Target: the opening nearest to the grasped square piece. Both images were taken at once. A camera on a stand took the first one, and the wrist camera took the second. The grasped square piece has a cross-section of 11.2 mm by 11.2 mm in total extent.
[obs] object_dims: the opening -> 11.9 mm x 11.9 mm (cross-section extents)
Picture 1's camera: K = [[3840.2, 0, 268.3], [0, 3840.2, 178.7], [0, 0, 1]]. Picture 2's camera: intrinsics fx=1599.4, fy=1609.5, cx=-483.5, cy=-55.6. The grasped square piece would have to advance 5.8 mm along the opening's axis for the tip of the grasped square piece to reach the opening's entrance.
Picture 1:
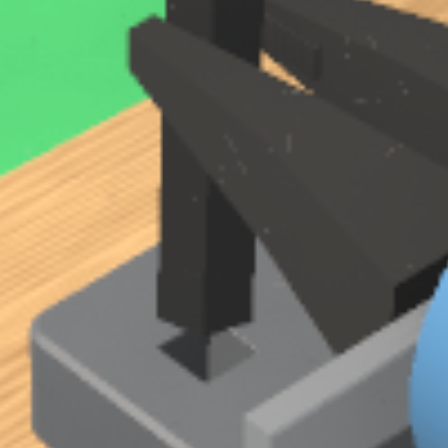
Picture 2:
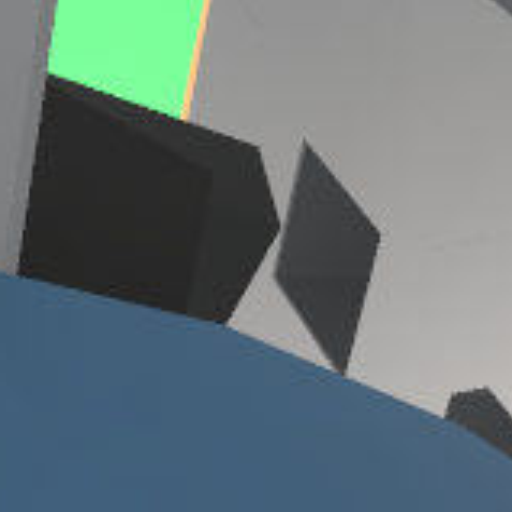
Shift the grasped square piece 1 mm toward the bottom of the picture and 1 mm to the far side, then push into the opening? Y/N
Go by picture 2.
No. That move goes the wrong way. Tilt the grasped square piece's tail end 20° toward the bottom of the picture and 4° to the near side, pivoting on its tip. Shift the grasped square piece 1 mm toward the bottom of the picture and 1 mm to the near side. Then guide it straight in.
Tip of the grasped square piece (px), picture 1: (204, 320)
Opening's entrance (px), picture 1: (208, 349)
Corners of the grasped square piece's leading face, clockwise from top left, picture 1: (156, 318), (206, 302), (252, 322), (202, 338)
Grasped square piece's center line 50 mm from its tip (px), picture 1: (213, 31)
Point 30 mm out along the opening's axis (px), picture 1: (211, 212)
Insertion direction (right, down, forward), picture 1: [-0.03, 0.77, 0.64]
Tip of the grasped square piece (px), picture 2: (234, 248)
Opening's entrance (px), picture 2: (322, 257)
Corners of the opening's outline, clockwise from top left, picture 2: (304, 141), (379, 234), (342, 379), (273, 276)
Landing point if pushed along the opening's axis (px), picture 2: (316, 249)
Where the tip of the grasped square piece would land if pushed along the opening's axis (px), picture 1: (204, 346)
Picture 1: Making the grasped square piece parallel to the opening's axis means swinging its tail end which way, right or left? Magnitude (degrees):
Left, 1°
